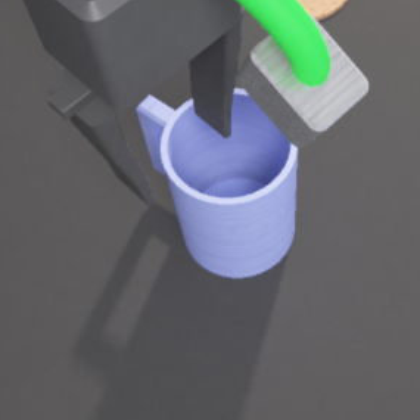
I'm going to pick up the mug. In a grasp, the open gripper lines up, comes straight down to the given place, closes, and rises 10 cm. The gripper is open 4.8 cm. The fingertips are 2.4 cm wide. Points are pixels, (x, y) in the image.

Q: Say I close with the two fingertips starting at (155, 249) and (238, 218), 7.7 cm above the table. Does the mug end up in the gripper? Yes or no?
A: No
